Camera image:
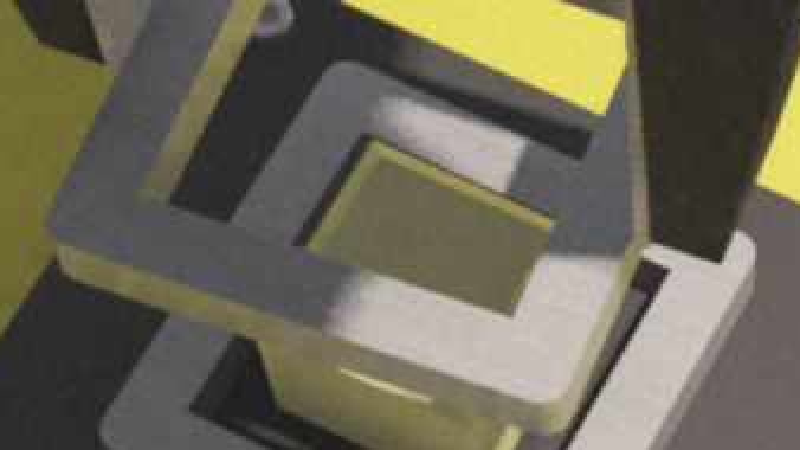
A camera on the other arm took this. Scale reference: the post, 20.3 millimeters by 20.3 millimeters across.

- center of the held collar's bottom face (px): (408, 132)
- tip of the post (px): (418, 270)
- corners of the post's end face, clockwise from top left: (380, 155), (551, 231), (457, 388), (283, 308)
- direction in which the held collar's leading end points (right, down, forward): [0.00, 0.36, 0.93]
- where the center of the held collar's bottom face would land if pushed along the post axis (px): (421, 202)
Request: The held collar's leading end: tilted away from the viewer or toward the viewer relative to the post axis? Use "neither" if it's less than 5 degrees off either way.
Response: neither
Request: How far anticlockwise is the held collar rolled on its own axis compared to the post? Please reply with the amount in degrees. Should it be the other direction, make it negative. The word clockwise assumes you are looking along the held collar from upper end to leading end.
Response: +7
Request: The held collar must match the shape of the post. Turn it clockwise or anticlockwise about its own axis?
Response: clockwise
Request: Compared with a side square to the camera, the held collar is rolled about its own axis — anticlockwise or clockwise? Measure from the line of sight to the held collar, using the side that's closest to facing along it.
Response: clockwise
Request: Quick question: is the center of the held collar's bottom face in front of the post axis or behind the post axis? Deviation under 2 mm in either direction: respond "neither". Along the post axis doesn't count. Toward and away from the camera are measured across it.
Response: behind
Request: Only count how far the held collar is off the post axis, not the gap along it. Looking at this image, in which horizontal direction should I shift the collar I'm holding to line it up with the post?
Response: To the left.
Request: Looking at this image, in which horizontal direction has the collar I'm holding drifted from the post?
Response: To the right.
